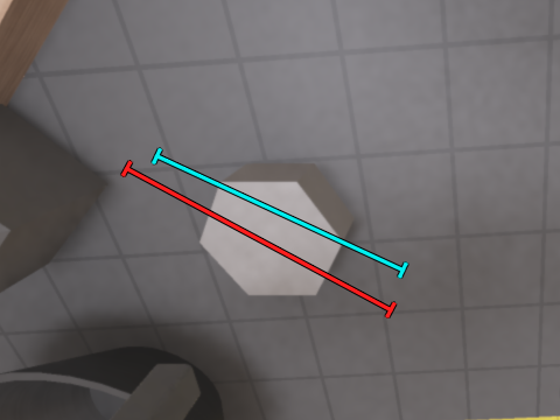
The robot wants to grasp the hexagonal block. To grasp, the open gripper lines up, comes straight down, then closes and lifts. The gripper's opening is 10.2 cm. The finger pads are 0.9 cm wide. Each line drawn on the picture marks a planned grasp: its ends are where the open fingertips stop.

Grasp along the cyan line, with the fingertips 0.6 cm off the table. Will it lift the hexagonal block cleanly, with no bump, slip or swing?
Yes
